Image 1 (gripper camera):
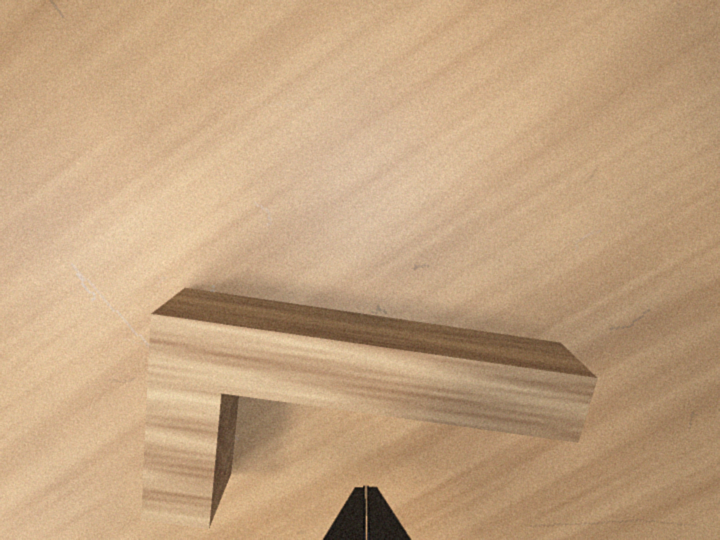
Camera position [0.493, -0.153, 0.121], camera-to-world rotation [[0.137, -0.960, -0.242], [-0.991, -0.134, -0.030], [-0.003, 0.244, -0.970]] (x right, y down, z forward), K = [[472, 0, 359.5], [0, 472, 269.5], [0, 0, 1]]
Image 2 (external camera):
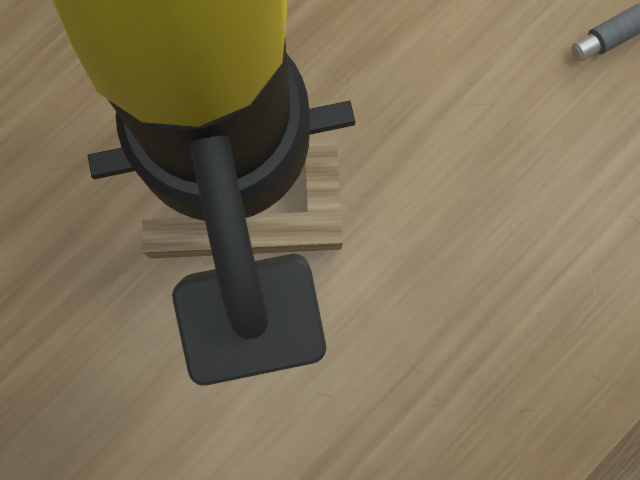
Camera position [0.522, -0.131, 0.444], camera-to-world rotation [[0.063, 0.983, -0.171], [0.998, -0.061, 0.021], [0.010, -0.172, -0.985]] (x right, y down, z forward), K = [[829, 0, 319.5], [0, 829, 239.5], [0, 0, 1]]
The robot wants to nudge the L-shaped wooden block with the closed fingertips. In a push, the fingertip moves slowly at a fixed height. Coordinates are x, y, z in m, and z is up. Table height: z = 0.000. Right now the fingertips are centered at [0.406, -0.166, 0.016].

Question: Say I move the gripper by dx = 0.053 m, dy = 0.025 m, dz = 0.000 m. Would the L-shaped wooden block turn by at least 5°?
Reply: Yes

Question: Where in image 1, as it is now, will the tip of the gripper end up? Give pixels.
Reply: [290, 293]

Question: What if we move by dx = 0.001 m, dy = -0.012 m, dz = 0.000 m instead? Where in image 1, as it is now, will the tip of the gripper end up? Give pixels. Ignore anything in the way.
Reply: [412, 498]
